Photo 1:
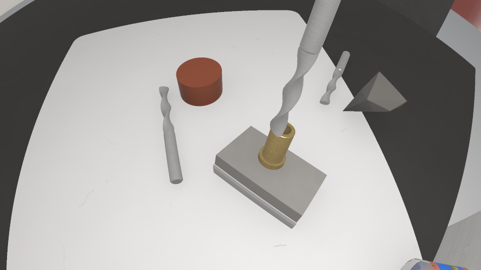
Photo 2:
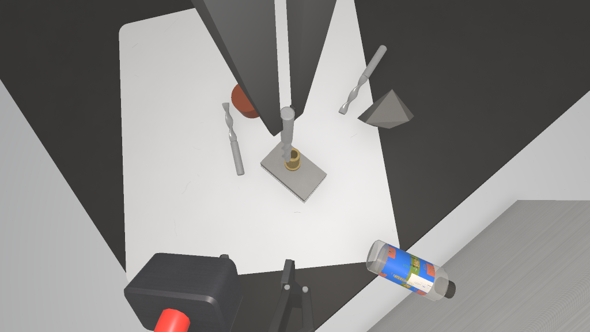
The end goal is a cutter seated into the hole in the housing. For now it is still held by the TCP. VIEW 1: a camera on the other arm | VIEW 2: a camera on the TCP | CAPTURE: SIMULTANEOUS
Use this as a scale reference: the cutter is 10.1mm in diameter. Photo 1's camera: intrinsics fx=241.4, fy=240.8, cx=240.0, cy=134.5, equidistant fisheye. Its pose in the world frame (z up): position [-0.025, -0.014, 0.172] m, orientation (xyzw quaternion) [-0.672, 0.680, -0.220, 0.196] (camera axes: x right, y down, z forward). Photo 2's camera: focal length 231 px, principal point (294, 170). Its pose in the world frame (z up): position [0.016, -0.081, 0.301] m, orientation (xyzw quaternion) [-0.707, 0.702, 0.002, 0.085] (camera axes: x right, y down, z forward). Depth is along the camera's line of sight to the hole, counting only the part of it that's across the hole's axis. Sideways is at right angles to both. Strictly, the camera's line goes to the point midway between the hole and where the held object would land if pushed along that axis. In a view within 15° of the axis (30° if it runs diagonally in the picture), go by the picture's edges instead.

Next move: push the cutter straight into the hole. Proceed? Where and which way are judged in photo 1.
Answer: No. Tilt the cutter's rear end 2° left and 2° away from the camera, pivoting on its leading end. Shift the cutter 4.3 mm right and 8.3 mm away from the camera. Then guide it straight in.
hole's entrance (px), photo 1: (283, 128)
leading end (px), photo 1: (275, 131)
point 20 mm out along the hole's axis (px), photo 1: (293, 104)
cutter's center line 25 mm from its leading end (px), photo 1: (288, 100)
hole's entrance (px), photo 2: (293, 154)
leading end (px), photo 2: (286, 158)
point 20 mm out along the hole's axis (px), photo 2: (293, 147)
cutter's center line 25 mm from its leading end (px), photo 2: (286, 151)
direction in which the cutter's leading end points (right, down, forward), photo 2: [-0.04, 0.24, 0.97]
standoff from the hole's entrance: 2.4 mm
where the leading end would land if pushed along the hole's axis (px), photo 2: (286, 159)
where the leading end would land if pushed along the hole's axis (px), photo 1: (274, 134)
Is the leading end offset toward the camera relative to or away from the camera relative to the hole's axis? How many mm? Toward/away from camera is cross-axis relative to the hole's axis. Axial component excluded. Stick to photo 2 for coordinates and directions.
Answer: 5.7 mm toward
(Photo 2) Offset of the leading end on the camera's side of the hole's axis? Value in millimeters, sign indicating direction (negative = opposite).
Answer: 5.7
